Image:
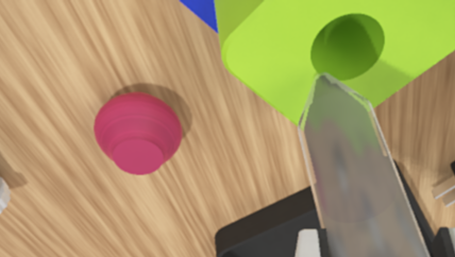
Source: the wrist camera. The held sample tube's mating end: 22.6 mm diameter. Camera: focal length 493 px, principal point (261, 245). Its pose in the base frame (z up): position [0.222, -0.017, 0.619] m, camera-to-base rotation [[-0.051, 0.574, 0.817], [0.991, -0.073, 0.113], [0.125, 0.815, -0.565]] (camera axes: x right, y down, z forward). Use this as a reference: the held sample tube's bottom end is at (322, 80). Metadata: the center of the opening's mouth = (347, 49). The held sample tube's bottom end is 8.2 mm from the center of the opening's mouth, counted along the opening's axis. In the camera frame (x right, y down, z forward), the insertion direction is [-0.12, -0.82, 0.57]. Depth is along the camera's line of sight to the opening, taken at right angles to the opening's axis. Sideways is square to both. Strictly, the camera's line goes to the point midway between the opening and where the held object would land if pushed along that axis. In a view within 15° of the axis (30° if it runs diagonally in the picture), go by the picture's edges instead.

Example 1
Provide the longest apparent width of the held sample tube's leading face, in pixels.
18

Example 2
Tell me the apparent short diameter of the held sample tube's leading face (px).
14

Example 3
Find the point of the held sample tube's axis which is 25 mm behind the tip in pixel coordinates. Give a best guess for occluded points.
(339, 134)

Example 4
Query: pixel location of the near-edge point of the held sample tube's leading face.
(319, 73)

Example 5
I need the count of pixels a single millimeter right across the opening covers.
3.3

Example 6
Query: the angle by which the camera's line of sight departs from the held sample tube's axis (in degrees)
39.2

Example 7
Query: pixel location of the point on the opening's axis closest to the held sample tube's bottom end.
(353, 64)

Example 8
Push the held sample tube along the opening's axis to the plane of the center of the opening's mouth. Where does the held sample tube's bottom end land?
(317, 64)

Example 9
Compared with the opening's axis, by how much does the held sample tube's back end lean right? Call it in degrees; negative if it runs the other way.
0.0

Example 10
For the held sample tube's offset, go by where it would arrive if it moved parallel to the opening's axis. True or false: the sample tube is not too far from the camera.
False

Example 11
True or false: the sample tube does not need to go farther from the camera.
True

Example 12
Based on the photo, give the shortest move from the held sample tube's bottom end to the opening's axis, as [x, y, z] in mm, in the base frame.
[-5.4, 9.1, 0.0]

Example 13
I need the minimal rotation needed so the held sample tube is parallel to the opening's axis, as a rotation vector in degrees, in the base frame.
[0, 0, 0]

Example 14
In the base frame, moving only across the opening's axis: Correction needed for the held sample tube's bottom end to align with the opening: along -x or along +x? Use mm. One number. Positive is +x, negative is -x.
-5.4

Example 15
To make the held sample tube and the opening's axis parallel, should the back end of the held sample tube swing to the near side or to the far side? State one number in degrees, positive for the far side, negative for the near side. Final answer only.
0.0

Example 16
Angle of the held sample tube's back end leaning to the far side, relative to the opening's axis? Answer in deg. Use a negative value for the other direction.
0.0

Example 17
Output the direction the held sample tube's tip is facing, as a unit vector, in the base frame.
[0.00, 0.00, -1.00]
